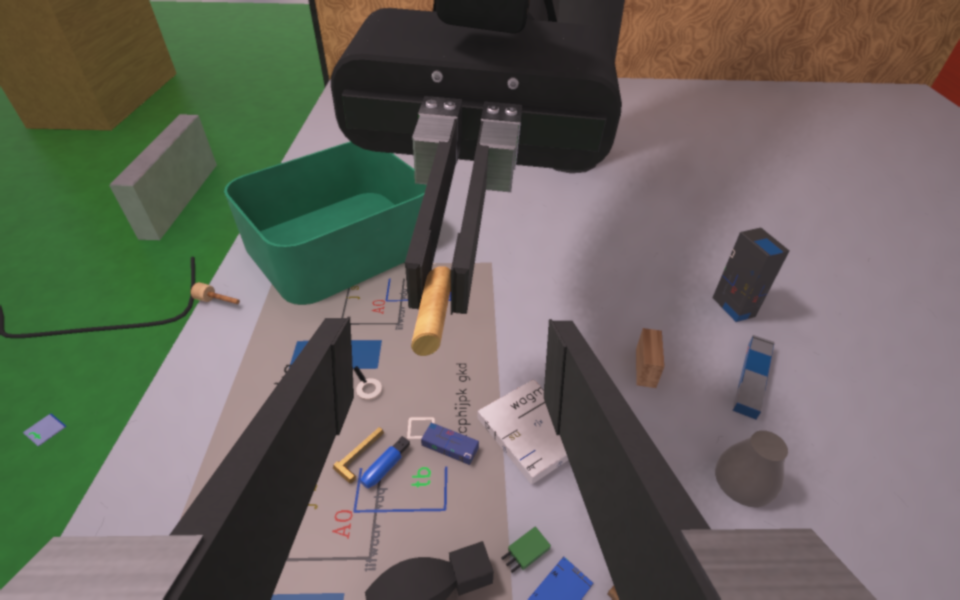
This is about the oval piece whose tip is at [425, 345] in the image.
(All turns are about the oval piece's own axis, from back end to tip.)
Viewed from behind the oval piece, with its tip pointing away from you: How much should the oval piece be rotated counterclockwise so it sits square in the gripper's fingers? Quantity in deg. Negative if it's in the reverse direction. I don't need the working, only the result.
-25
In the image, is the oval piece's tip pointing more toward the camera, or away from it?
Toward
